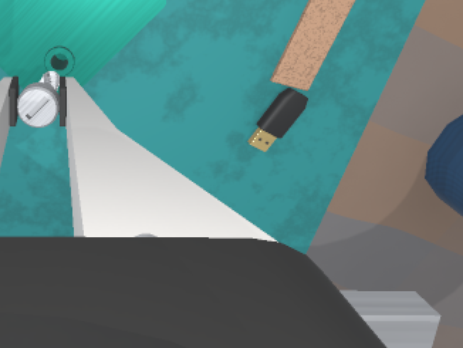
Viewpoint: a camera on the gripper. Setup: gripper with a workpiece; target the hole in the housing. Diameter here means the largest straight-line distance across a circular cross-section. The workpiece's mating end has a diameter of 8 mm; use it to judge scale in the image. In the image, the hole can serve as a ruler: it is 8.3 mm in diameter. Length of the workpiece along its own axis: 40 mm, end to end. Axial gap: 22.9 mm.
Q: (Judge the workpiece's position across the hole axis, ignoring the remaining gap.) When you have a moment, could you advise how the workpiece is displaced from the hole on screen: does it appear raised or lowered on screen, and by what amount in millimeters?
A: Lowered, 2.5 mm
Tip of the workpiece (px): (51, 79)
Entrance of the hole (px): (59, 62)
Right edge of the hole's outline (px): (68, 62)
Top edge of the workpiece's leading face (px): (51, 70)
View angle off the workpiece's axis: 16.5°
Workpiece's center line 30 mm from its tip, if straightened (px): (43, 99)
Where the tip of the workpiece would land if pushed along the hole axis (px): (56, 67)
